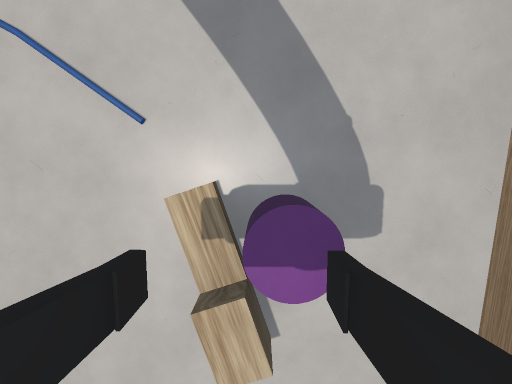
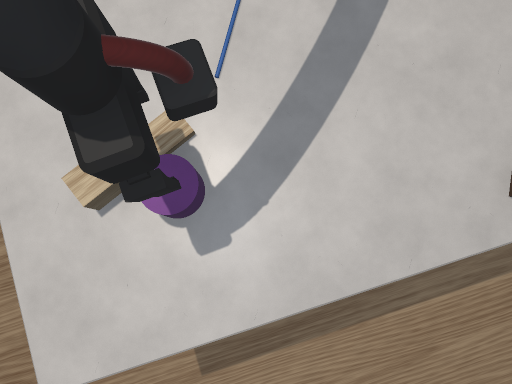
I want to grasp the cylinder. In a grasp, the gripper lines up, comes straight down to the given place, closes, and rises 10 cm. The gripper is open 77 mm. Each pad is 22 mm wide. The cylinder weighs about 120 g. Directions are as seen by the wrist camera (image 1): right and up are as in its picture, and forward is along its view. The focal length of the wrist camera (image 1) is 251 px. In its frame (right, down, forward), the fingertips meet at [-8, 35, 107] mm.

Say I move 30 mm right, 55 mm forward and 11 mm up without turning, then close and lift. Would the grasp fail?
No.
